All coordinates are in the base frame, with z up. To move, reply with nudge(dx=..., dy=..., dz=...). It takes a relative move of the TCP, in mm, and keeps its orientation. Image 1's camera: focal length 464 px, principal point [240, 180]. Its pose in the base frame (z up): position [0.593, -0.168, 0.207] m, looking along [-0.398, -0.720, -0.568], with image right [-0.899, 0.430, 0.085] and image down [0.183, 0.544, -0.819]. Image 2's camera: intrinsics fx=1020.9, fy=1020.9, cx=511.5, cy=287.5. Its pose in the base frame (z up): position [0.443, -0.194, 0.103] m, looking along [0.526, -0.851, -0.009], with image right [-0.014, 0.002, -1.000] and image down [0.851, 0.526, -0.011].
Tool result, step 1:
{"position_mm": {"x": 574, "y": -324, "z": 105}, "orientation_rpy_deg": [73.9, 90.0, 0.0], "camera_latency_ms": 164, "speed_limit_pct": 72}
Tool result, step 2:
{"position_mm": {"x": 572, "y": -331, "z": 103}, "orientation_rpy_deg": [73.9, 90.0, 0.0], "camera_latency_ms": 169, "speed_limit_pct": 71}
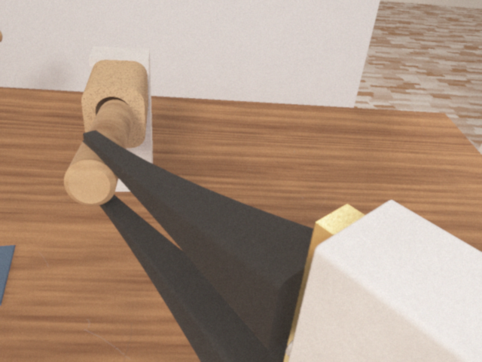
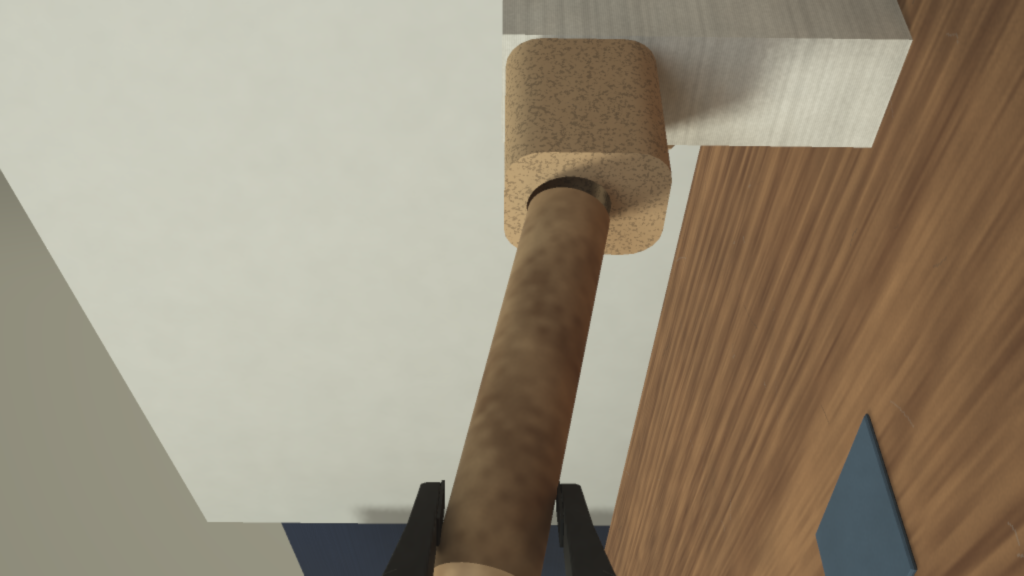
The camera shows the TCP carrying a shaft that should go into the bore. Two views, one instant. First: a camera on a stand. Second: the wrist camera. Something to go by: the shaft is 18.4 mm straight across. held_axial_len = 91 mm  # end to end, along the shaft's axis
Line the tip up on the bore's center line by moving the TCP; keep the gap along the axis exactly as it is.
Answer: nudge(dx=2, dy=-1, dz=0)
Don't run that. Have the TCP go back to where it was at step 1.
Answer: nudge(dx=2, dy=7, dz=2)
